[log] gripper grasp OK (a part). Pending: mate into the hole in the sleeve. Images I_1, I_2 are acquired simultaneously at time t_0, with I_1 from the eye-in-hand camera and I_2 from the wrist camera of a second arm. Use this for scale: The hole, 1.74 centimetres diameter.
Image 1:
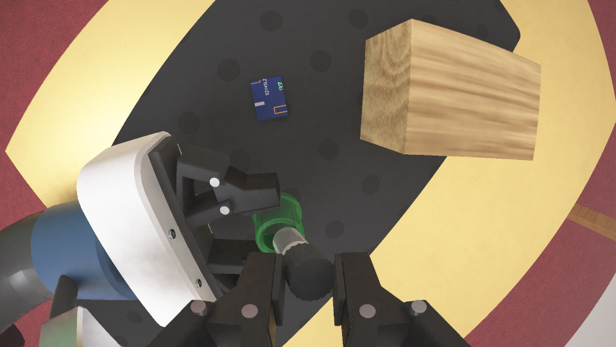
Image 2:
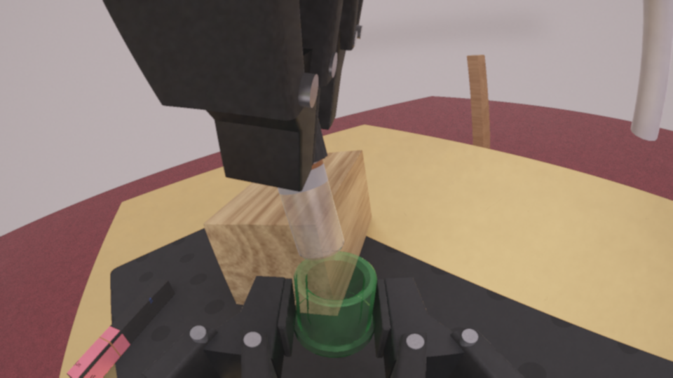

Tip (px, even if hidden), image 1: (286,240)
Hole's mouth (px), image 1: (280,239)
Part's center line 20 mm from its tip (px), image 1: (298,257)
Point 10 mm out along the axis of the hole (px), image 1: (282,252)
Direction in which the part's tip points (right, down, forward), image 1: [-0.29, -0.13, 0.95]
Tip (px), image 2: (322,249)
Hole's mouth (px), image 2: (335,275)
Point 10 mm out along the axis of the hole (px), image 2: (336,248)
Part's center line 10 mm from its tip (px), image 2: (312,217)
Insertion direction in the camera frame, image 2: [-0.02, 0.90, 0.45]
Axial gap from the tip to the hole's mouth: 6.9 mm
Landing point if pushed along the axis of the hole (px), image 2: (322,267)
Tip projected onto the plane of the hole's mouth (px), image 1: (285,231)
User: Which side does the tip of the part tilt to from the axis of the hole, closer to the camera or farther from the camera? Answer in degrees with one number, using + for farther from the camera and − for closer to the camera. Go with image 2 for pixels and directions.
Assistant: -11
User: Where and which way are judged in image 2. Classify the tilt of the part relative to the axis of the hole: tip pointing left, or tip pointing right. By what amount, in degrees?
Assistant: 15° right
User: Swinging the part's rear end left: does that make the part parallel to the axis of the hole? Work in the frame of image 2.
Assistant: No
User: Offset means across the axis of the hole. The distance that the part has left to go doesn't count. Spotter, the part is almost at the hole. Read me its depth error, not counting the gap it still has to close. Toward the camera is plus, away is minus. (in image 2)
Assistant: -3.4 mm
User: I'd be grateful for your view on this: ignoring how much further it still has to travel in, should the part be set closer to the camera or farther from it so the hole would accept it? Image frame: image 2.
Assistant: closer
